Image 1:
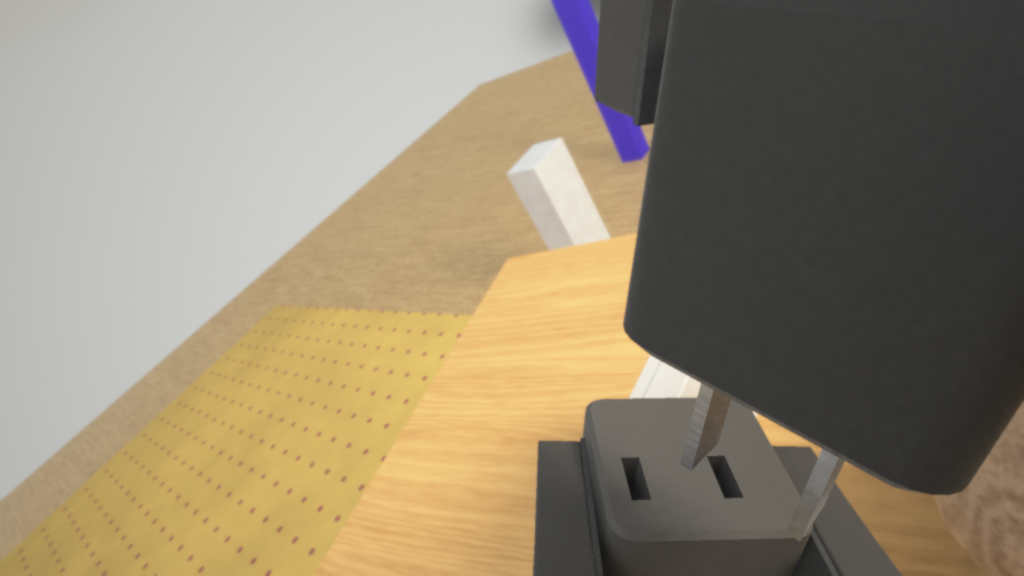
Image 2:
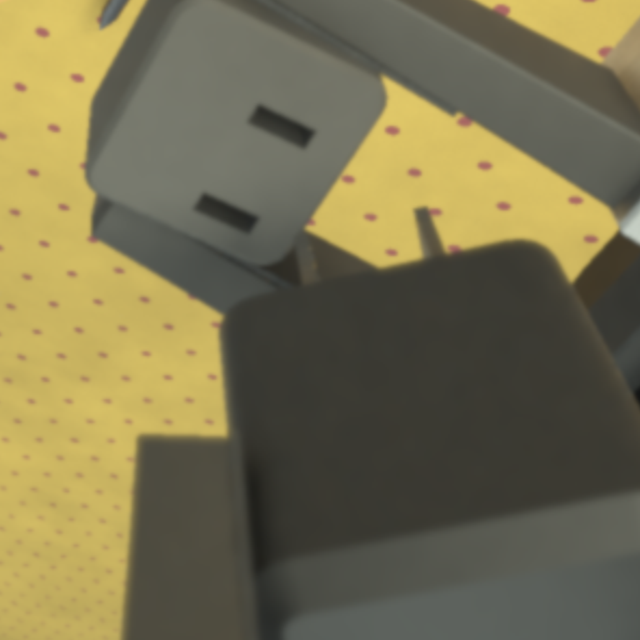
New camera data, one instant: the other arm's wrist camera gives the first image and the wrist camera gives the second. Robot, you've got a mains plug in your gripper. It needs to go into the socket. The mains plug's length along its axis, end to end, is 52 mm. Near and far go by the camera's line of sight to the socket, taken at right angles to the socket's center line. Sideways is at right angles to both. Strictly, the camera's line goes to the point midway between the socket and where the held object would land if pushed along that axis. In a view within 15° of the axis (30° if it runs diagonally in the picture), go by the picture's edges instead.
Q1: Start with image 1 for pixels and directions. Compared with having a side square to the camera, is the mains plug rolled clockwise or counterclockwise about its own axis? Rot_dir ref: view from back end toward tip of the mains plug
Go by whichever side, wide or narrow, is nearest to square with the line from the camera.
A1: Clockwise
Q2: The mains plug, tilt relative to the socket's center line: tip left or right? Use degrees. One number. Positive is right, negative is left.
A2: -1
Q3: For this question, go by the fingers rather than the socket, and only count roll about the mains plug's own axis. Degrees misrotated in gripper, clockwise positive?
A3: -17°
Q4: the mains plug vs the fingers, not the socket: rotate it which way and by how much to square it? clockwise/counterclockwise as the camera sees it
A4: clockwise, 17°
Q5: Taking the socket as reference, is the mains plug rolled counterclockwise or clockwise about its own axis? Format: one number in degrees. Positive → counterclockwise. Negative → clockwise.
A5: -48
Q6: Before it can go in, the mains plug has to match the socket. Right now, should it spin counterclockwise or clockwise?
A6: counterclockwise
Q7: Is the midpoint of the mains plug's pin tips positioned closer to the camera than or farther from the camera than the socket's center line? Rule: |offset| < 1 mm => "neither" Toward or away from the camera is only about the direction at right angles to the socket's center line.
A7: Closer
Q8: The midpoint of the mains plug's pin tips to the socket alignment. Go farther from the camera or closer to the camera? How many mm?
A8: Farther, 8.0 mm
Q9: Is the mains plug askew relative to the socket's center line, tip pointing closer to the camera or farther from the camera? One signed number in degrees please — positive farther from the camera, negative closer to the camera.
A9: 0
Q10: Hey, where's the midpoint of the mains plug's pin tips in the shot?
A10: [748, 486]
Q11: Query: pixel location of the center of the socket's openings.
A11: [680, 477]
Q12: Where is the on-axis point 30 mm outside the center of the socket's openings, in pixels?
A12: [723, 296]
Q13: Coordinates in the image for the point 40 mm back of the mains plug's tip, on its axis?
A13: [871, 142]
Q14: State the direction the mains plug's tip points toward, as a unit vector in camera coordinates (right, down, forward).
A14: [-0.03, 0.86, 0.52]
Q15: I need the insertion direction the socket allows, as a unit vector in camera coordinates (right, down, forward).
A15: [-0.01, 0.86, 0.52]
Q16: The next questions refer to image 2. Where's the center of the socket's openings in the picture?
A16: [253, 170]
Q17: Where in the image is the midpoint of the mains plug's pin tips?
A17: [364, 243]
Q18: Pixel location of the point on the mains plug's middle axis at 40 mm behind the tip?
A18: [448, 526]
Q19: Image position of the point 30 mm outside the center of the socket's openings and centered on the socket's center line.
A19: [277, 335]
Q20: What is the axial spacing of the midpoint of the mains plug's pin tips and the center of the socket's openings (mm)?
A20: 11.1 mm
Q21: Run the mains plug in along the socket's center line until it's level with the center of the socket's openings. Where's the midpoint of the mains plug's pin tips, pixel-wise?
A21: [349, 189]
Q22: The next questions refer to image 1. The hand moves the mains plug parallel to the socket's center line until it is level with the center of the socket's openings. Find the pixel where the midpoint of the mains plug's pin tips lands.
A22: [728, 546]
